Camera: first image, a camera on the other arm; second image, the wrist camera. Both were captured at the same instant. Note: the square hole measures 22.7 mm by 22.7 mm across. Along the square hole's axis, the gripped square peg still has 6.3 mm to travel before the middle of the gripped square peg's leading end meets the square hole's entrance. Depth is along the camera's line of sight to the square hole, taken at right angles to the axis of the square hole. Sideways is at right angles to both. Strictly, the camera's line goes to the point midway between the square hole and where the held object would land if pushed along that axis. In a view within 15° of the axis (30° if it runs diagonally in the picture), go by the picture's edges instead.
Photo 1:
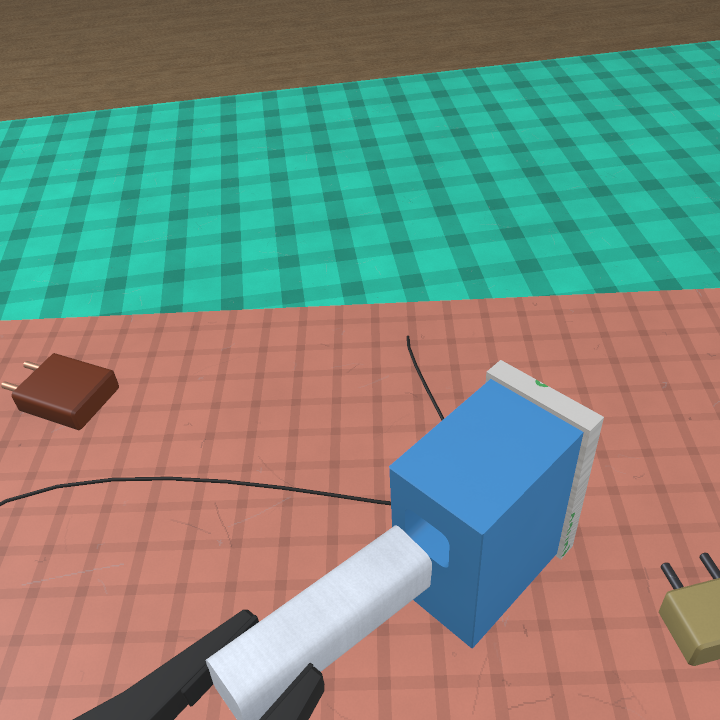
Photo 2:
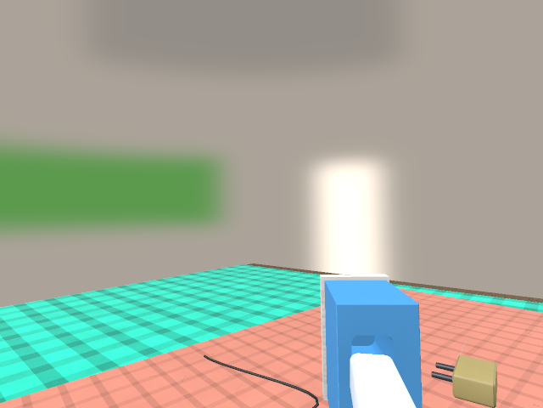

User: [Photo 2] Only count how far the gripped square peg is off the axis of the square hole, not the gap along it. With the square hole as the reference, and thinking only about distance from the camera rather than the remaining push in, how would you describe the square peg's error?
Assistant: Further from the camera than the target

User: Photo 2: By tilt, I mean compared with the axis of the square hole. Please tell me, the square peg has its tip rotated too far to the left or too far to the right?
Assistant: Too far to the right.

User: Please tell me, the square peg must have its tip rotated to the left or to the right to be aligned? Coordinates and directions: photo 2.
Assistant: To the left.
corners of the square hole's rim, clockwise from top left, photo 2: (351, 335), (393, 335), (394, 377), (352, 376)
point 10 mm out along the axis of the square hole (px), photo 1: (409, 554)
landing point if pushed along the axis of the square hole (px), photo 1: (422, 546)
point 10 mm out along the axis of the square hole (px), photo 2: (377, 364)
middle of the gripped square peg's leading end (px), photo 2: (371, 376)
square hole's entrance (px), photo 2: (372, 356)

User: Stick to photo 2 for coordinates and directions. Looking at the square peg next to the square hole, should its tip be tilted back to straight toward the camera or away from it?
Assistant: Its tip should be tilted back toward the camera.

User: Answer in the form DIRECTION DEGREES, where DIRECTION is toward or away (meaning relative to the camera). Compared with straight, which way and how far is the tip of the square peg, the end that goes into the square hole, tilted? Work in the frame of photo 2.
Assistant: away 5
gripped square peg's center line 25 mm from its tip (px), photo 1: (363, 592)

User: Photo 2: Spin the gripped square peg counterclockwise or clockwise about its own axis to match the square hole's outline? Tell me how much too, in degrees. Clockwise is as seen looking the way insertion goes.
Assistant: 1 degree counterclockwise
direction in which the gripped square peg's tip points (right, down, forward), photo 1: [0.77, -0.43, 0.47]
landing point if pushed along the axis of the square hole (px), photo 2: (368, 370)
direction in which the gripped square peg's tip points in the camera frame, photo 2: [0.17, 0.07, 0.98]
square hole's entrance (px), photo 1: (426, 538)
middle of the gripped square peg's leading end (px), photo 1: (411, 556)
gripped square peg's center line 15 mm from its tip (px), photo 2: (375, 389)

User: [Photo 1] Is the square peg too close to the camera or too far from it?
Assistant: Too far

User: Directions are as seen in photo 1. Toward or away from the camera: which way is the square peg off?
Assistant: Away from the camera
